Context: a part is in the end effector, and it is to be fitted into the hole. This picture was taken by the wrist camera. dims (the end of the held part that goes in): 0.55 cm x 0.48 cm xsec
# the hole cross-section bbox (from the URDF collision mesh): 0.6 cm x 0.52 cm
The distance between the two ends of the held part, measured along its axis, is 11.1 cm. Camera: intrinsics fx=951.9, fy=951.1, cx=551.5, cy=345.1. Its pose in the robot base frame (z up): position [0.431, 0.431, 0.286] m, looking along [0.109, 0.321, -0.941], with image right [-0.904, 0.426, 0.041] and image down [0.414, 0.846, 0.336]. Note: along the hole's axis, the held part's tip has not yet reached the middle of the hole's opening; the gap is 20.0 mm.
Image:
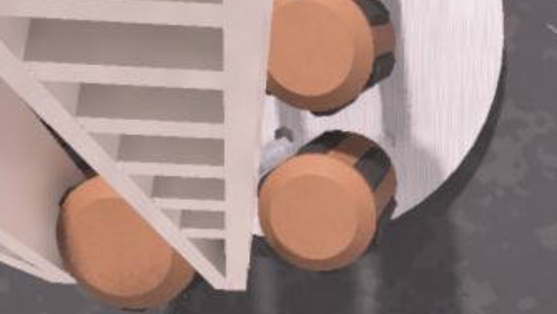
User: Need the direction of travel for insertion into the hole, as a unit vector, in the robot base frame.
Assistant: [0.00, 0.00, -1.00]

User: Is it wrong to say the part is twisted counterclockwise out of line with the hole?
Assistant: Yes

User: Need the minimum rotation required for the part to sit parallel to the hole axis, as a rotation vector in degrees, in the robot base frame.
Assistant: [0, 0, 0]

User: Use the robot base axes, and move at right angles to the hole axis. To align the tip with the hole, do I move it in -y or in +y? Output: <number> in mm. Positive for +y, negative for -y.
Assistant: -1.9

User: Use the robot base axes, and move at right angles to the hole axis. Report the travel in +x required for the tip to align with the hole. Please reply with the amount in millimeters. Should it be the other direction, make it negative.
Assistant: 3.6
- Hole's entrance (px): (283, 136)
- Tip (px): (282, 146)
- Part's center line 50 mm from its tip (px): (230, 179)
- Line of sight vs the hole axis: 14.9°
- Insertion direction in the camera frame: [-0.04, -0.34, 0.94]
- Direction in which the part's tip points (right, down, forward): [-0.04, -0.34, 0.94]
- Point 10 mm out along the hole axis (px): (275, 141)
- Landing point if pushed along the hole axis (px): (298, 137)
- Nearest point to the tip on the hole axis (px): (266, 146)
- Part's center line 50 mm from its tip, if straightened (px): (230, 179)
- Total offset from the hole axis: 4.1 mm
